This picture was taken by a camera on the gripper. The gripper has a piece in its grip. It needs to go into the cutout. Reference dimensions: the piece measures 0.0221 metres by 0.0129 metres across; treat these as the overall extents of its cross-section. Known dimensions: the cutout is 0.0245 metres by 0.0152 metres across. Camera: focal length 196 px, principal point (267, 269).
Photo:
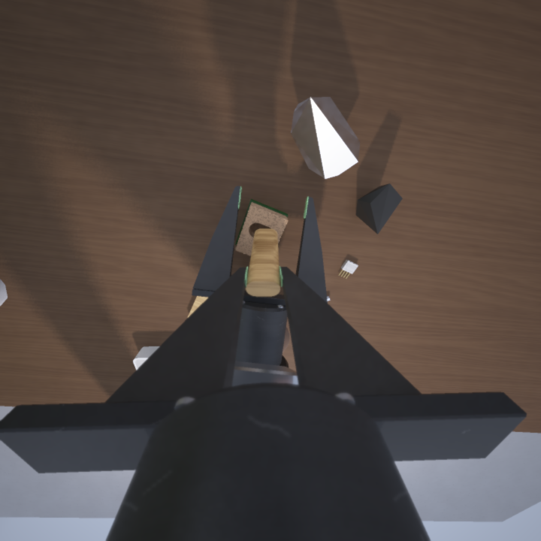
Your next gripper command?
Tilt the piece's back end 3 degrees to the right and 11 degrees nearer to the camera, pivoting on its tip. Turn it 22 degrees clockwise, as seen from its back end. Move the piece 4 mm to the left and 2 mm nearer to the camera. Then guide it straight in.
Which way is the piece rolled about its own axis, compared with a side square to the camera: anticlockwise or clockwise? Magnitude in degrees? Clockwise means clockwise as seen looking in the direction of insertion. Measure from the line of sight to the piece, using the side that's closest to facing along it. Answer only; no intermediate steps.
3 degrees anticlockwise
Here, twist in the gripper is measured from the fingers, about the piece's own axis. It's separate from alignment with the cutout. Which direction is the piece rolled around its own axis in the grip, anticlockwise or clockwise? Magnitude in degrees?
0 degrees
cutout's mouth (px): (261, 232)
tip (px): (265, 235)
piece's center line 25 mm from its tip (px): (265, 248)
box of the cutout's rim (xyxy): [248, 222, 273, 241]
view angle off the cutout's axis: 15 degrees
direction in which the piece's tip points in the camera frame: [0.02, -0.60, 0.80]
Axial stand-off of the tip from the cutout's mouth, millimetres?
Hard to tell at this size: probably 0 to 10 mm. A closer look would help.
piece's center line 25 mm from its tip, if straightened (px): (266, 243)
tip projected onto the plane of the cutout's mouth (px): (265, 234)
